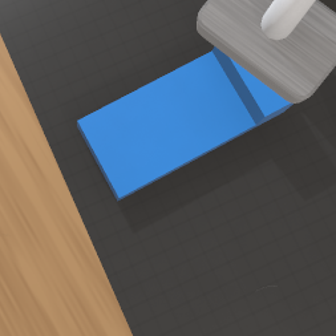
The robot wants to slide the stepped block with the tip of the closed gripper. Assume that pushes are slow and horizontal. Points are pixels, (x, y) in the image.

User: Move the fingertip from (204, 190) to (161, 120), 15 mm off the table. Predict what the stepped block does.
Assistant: It slides, and turns clockwise by about 35° (seen from above).

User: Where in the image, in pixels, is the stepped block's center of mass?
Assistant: (197, 107)

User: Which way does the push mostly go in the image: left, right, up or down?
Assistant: up
